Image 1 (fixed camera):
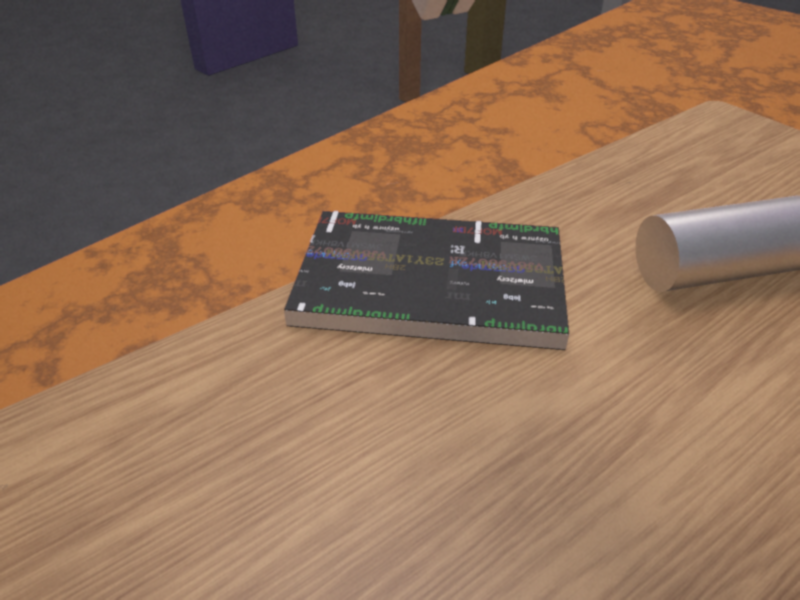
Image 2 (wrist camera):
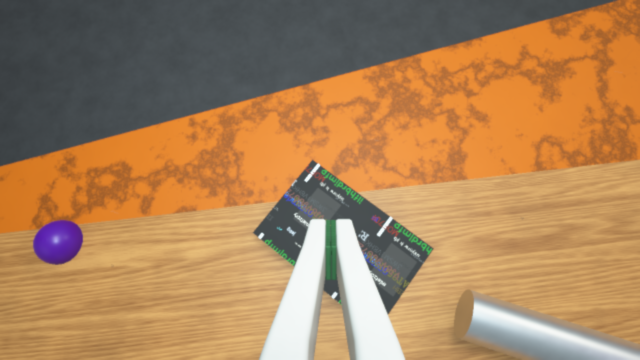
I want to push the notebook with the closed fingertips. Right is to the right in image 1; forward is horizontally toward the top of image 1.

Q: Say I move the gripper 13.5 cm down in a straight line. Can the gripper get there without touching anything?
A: No.
